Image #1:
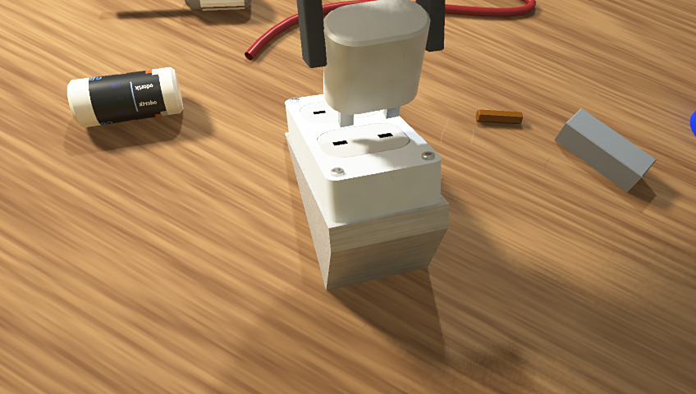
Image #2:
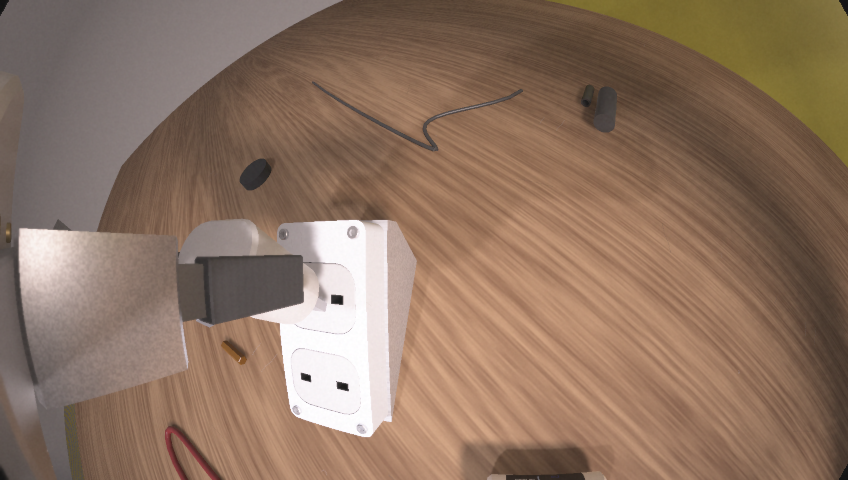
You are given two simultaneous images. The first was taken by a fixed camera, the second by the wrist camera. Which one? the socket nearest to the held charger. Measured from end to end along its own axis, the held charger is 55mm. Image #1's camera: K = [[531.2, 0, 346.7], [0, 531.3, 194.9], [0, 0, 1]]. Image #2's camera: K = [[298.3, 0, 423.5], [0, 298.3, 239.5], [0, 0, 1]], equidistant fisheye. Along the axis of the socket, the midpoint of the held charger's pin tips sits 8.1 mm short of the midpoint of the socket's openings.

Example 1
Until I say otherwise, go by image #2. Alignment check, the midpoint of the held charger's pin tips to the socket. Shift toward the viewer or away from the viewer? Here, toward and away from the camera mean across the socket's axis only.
toward

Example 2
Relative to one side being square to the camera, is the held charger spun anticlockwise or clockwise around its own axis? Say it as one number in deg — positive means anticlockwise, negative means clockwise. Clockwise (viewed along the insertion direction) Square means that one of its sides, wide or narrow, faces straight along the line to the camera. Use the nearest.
16

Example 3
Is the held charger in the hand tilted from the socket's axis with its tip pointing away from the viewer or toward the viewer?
away

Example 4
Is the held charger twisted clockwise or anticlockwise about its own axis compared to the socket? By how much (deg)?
0°

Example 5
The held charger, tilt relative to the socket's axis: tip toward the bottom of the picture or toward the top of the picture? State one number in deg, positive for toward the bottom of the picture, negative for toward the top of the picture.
24

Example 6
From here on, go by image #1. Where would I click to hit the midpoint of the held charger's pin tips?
(368, 119)

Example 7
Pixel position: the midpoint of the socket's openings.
(362, 139)

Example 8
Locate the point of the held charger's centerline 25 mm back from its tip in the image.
(371, 79)

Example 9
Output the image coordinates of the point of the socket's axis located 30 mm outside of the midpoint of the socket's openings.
(359, 76)

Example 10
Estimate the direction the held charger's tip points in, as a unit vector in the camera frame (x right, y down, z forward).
[-0.03, 0.57, 0.82]

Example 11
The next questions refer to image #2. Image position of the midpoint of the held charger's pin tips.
(300, 304)

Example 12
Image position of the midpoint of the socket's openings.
(317, 297)

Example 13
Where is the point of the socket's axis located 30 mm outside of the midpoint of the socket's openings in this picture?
(273, 308)

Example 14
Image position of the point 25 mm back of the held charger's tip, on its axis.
(266, 286)

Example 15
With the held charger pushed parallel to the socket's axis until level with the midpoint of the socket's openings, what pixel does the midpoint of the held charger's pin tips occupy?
(311, 302)

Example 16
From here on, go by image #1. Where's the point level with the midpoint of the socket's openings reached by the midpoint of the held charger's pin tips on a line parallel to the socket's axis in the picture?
(369, 135)
